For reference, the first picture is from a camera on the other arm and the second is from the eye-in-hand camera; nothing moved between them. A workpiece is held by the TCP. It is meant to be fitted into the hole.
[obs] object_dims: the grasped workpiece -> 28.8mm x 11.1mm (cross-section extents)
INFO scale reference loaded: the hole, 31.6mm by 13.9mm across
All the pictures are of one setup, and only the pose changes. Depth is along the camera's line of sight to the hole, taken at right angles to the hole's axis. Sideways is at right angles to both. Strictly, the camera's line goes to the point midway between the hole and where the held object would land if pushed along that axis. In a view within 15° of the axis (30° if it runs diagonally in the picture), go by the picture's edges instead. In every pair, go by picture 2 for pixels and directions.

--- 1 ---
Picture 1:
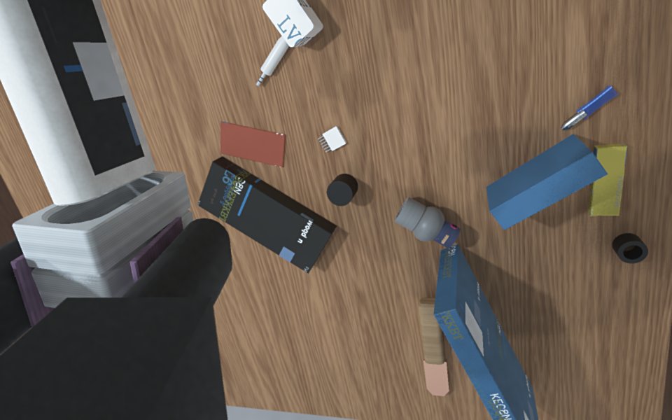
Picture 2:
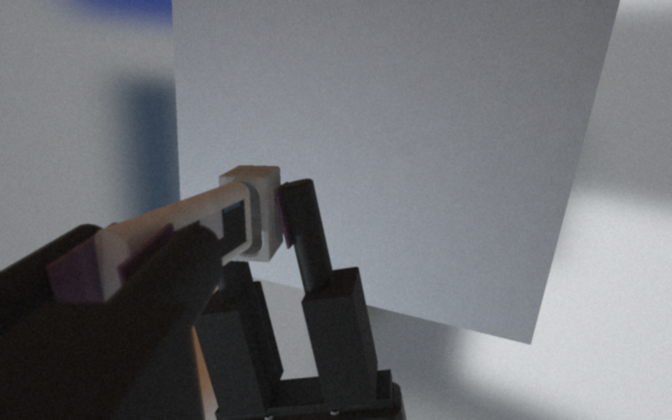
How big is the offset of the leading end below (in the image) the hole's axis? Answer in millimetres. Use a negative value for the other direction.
-2

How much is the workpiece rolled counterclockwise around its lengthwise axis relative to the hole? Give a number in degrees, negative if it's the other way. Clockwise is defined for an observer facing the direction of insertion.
0

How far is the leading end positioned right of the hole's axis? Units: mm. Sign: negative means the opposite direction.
-1
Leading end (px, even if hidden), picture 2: (239, 215)
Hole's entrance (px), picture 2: (244, 220)
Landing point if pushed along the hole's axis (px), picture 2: (240, 214)
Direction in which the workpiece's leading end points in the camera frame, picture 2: [0.28, -0.25, 0.93]
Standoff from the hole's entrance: 1 mm

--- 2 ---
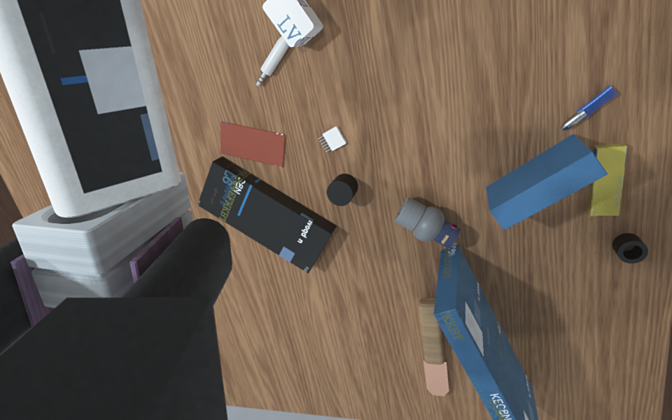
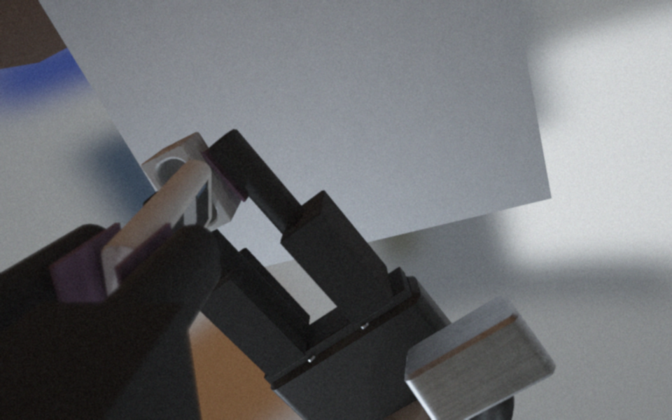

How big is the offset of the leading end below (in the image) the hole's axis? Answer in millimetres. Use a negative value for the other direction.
-1

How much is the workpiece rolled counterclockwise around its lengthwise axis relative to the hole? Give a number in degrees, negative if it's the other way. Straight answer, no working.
-33

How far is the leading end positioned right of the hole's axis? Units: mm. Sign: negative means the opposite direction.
5
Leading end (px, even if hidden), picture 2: (198, 192)
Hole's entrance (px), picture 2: (187, 194)
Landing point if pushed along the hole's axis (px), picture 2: (198, 192)
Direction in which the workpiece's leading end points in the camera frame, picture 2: [-0.02, -0.44, 0.90]
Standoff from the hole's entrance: 1 mm

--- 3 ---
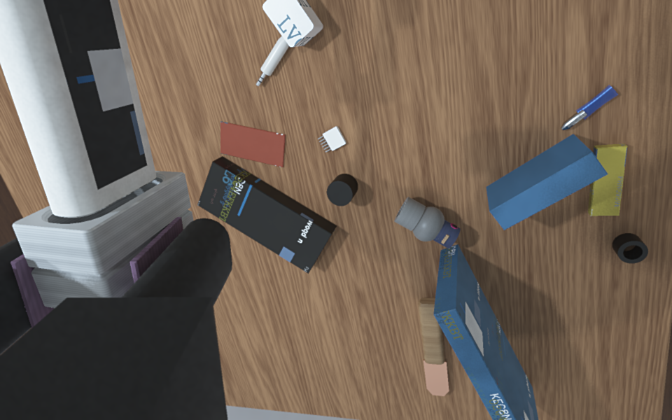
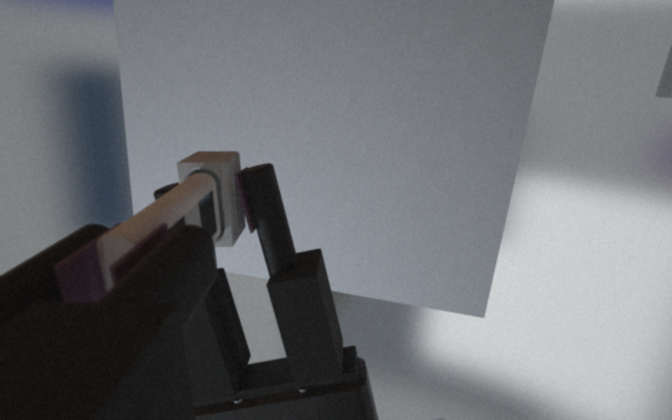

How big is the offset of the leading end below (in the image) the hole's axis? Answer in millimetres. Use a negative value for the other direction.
0

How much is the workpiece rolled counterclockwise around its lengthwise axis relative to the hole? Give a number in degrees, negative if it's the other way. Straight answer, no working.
0

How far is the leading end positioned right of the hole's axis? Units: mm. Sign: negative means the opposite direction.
0
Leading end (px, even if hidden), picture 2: (205, 206)
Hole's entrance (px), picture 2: (205, 206)
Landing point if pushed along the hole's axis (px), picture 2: (205, 206)
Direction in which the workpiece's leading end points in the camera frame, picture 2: [0.02, -0.33, 0.95]
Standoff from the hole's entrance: 0 mm

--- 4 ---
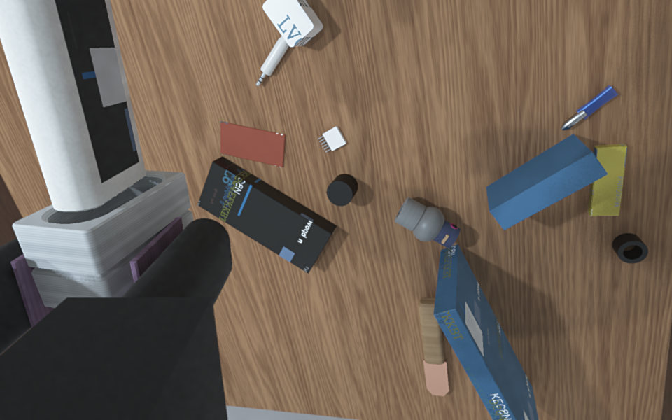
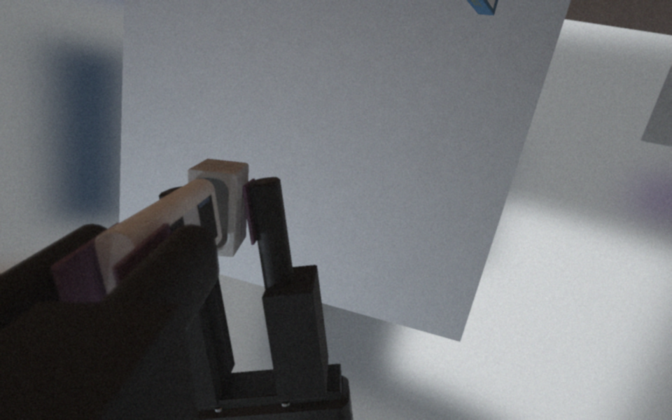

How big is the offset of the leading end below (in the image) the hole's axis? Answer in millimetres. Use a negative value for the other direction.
-1

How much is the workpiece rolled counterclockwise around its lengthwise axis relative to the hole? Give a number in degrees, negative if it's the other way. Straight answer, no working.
10

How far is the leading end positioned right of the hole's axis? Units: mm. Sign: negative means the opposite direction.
-2
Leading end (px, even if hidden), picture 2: (205, 212)
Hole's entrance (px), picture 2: (211, 214)
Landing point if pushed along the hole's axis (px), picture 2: (205, 212)
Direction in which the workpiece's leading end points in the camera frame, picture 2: [0.02, -0.28, 0.96]
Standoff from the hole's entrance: 1 mm

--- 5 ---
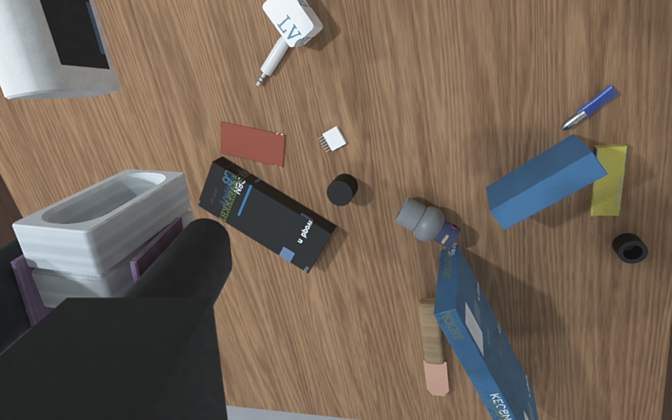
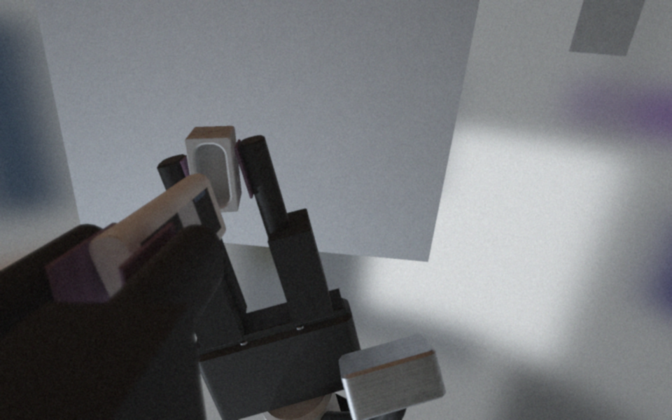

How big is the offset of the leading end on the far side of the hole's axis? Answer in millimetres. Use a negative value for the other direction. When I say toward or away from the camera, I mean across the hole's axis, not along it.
3

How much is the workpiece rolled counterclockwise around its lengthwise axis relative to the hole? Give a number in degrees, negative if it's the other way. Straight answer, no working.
13

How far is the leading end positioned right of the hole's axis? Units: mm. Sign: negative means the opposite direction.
2
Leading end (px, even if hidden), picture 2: (205, 206)
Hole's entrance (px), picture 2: (212, 177)
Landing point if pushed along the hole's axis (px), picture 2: (214, 184)
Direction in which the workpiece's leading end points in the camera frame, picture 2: [0.02, -0.33, 0.95]
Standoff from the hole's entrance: 25 mm

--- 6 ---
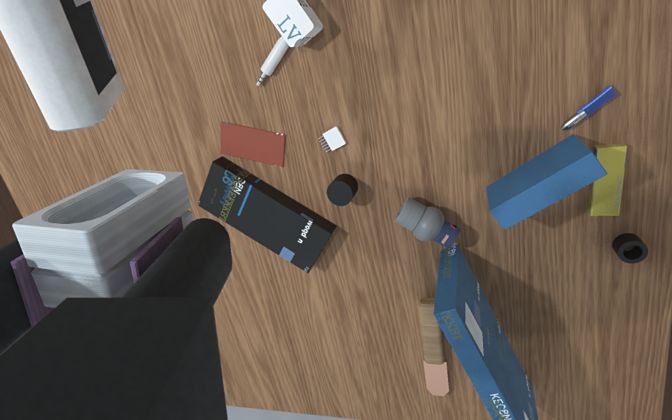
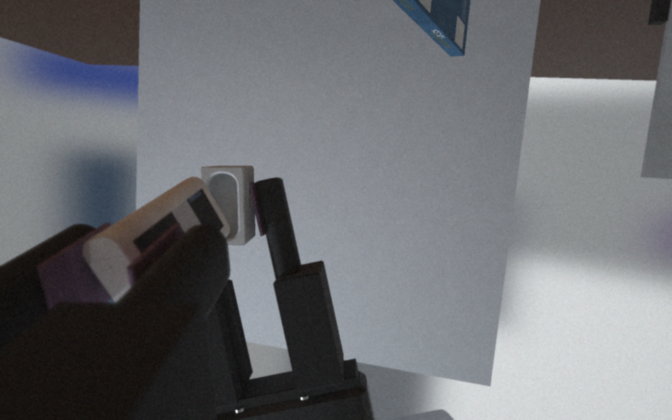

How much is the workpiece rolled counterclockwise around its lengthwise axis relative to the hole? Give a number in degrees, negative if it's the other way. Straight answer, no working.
25

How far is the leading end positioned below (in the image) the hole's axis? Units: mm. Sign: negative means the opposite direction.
-2
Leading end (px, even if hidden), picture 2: (205, 208)
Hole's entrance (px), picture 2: (222, 206)
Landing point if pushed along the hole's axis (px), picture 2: (221, 202)
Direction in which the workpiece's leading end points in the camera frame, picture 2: [0.02, -0.31, 0.95]
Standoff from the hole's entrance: 22 mm
